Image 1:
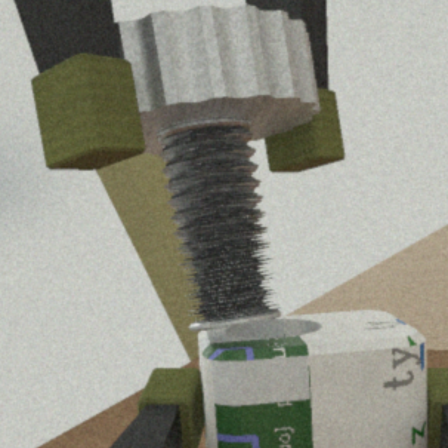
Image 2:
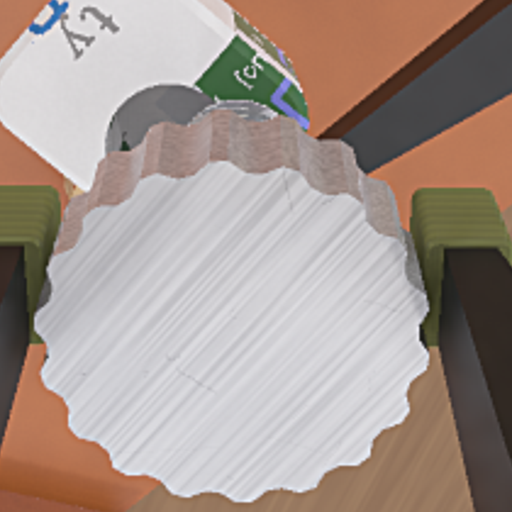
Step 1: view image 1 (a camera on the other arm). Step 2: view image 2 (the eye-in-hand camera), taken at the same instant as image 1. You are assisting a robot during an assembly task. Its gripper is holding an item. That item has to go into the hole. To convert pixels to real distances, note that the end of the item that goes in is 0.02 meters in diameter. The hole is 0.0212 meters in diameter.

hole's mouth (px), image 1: [273, 328]
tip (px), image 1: [236, 324]
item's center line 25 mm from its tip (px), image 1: [216, 203]
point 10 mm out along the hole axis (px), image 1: [271, 282]
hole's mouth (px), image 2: [169, 147]
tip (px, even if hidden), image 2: [238, 153]
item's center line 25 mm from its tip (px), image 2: [235, 224]
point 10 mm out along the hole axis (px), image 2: [168, 162]
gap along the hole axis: 2.8 mm
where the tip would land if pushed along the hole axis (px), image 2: [237, 149]
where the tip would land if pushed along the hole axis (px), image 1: [237, 337]
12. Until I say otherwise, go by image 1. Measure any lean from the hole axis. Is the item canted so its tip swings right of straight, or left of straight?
Right
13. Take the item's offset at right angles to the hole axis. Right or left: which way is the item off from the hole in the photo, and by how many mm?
Left, 7.8 mm
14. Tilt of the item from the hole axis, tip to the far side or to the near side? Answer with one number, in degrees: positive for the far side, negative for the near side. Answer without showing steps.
-8
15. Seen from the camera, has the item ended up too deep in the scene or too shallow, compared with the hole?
Too shallow
